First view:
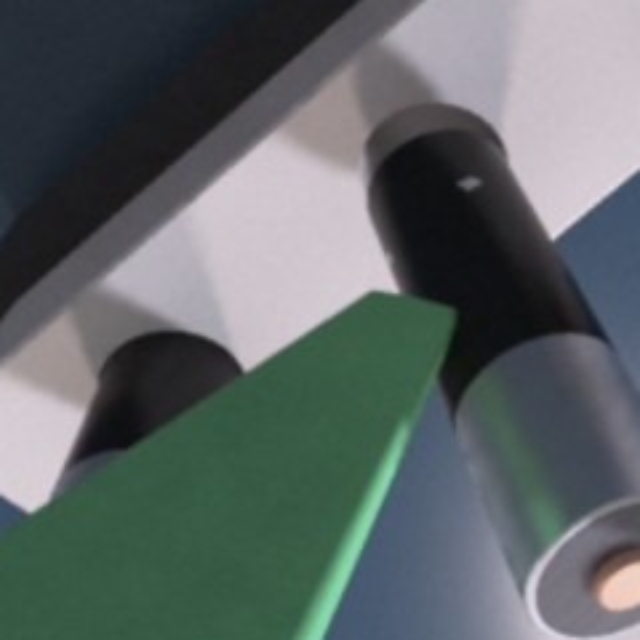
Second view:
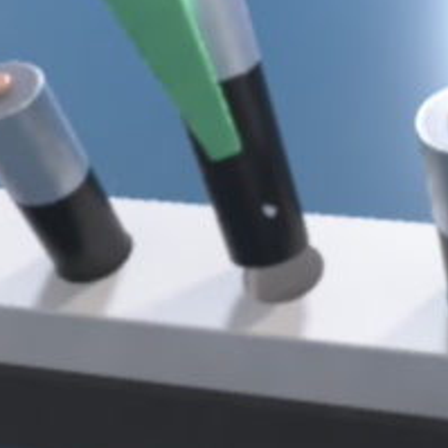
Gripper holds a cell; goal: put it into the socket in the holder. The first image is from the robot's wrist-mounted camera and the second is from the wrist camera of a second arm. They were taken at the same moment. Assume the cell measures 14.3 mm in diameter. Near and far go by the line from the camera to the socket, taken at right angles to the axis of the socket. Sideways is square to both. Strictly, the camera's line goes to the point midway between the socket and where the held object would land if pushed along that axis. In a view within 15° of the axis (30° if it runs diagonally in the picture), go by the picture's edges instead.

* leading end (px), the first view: [439, 189]
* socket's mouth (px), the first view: [435, 169]
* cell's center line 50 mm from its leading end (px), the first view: [624, 572]
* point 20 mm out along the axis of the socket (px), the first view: [430, 267]
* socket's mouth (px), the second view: [283, 271]
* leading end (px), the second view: [270, 249]
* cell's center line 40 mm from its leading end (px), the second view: [198, 15]
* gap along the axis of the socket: 5.9 mm
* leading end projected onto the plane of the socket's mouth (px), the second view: [278, 271]
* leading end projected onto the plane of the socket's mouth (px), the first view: [440, 164]
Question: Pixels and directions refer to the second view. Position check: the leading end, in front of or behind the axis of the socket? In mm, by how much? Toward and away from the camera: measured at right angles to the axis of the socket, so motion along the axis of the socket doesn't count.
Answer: behind, 0.3 mm
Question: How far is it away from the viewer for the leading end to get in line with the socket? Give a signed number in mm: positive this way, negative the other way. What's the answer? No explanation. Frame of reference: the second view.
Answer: -0.3
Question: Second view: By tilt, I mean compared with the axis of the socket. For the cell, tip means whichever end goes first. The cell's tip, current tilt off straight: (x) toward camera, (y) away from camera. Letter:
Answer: x
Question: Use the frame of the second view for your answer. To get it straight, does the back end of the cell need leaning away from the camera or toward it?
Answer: Toward the camera
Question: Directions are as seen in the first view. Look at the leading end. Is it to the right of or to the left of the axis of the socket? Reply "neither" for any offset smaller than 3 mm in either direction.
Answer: neither
